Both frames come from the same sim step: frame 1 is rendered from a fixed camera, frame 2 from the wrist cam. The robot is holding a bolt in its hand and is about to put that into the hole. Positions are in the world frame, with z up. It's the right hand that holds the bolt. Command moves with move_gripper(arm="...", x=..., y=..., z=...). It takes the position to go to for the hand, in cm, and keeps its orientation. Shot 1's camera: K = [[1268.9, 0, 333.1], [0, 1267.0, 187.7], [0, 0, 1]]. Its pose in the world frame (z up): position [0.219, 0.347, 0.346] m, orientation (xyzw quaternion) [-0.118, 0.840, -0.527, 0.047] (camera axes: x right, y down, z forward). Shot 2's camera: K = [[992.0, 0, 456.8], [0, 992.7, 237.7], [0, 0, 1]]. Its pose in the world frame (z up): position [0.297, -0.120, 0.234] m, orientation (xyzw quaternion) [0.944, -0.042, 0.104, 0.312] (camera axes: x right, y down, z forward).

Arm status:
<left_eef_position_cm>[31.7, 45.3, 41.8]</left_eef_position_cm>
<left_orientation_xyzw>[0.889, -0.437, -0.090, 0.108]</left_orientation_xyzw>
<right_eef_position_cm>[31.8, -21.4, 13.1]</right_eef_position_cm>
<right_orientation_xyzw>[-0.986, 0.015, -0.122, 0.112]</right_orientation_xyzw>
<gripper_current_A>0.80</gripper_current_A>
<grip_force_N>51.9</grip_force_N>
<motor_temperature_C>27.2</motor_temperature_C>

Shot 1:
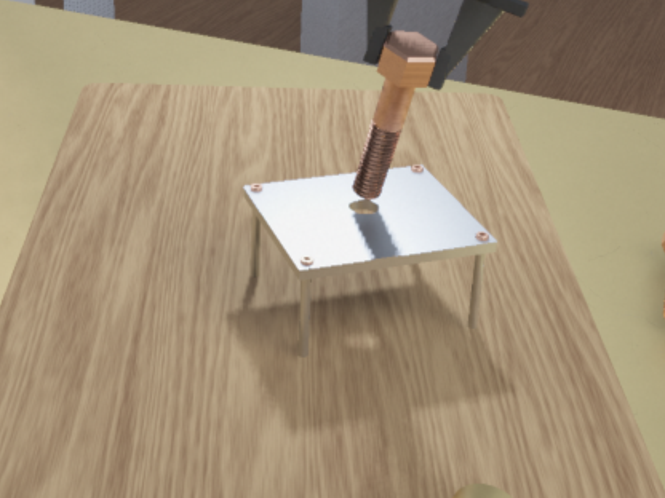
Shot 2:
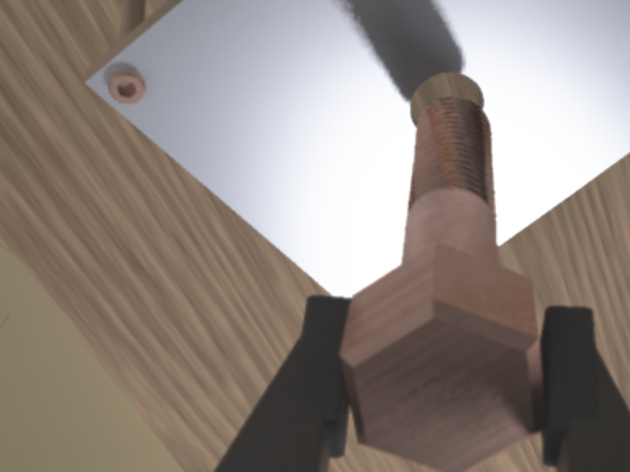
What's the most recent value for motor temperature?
27.2 C
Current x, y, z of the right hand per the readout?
[31.8, -21.4, 13.1]
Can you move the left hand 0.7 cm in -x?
move_gripper(arm="left", x=31.0, y=45.3, z=41.8)
